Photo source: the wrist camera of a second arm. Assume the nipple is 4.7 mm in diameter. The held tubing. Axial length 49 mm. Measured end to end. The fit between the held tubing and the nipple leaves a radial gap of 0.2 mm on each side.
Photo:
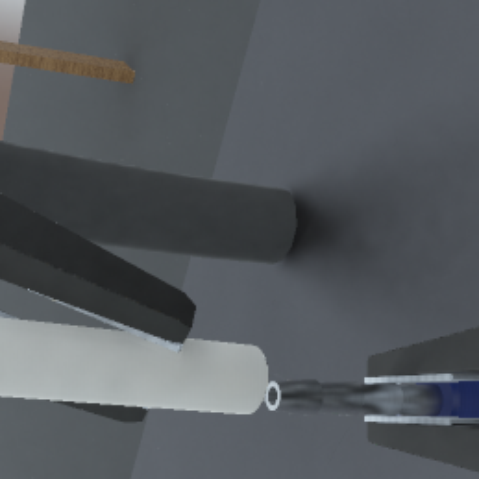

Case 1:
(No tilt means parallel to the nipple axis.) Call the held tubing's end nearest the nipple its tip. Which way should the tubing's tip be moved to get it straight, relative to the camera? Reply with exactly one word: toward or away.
toward
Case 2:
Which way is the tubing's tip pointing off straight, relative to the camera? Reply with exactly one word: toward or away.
away
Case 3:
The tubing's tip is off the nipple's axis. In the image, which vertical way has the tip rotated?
Down
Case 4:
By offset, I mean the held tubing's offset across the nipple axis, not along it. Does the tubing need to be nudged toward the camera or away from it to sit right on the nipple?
Away from it
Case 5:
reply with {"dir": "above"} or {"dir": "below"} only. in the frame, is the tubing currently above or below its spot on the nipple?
{"dir": "above"}
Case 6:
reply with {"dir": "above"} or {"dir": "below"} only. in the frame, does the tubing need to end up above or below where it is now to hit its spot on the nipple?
{"dir": "below"}
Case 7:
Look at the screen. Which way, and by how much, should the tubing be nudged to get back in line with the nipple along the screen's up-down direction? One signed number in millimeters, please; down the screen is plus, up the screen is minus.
+1.8 mm
